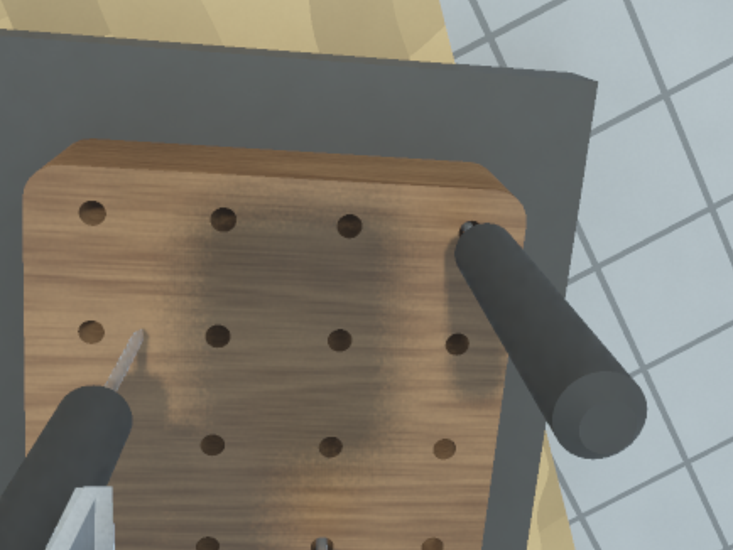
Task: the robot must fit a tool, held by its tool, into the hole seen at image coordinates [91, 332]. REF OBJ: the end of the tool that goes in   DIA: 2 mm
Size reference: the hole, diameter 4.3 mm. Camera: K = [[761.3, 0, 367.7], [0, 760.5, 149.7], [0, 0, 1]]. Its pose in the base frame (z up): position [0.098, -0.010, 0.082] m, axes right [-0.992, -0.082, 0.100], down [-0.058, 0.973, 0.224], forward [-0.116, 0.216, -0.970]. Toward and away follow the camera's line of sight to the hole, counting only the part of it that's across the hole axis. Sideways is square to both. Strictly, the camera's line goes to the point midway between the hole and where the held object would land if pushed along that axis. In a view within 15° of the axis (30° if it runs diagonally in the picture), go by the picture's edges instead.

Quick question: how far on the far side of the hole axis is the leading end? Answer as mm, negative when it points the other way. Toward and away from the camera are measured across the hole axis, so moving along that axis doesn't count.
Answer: -4.7

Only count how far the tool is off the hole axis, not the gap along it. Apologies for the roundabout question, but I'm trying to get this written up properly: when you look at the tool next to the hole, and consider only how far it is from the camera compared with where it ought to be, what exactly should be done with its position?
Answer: Move it farther from the camera

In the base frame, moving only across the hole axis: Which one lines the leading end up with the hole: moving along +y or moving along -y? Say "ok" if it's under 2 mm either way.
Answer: ok

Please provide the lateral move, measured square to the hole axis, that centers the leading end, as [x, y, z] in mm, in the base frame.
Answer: [8.6, 1.6, 0.0]

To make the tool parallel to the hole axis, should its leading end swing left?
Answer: yes

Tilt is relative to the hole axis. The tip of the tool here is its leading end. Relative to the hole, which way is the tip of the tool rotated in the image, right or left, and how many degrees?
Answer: Right, 3 degrees

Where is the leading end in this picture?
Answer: (141, 329)

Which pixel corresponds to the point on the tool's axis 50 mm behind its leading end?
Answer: (31, 539)

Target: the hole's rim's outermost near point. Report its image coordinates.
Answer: (96, 321)

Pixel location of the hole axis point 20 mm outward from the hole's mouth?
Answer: (55, 395)

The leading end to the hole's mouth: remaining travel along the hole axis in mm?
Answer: 1.5 mm

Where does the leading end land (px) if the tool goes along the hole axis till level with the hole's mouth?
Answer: (143, 325)

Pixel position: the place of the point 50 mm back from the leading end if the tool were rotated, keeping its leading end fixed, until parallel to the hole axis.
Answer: (51, 547)

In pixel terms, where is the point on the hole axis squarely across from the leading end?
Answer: (89, 336)

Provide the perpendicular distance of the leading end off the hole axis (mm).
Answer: 8.7 mm
